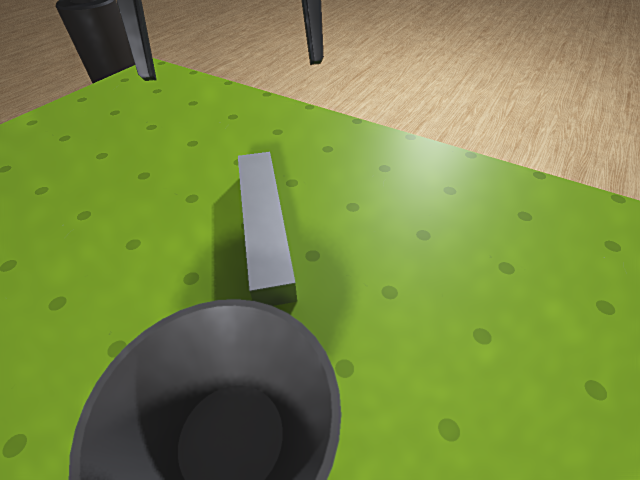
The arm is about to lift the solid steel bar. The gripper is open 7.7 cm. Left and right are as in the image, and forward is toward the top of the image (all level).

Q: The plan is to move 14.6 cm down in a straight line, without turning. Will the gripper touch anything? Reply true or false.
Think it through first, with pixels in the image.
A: Path of the gripper's tip: (234, 70) to (269, 257)
Height above the table: 11.1 cm to -3.5 cm
After 11.0 cm, a finger hits the table at (209, 233).
Answer: true
